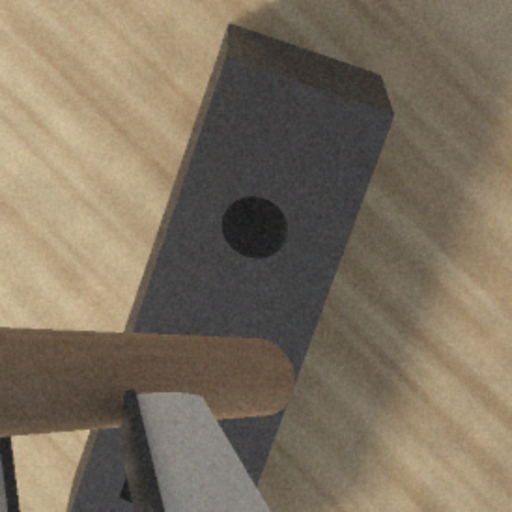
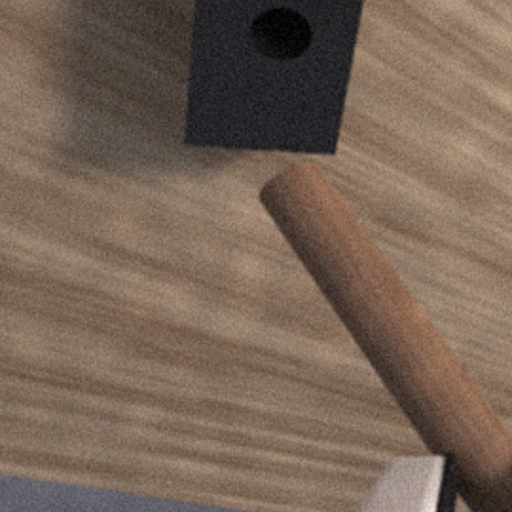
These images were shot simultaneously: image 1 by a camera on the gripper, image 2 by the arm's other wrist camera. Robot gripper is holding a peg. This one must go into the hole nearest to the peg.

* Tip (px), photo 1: (260, 376)
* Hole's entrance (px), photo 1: (254, 227)
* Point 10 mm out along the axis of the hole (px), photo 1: (255, 254)
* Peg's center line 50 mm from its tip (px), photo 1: (63, 379)
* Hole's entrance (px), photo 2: (281, 34)
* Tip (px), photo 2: (290, 184)
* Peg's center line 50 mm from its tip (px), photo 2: (505, 492)
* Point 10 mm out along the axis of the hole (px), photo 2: (284, 60)
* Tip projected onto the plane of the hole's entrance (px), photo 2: (278, 34)
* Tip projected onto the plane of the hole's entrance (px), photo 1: (257, 228)

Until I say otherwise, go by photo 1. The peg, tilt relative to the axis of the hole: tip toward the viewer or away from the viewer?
Away

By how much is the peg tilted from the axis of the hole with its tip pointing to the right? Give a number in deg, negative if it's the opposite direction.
+21.3

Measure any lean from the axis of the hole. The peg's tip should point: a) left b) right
a

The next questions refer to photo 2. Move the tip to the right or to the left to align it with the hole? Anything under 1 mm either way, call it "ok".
ok
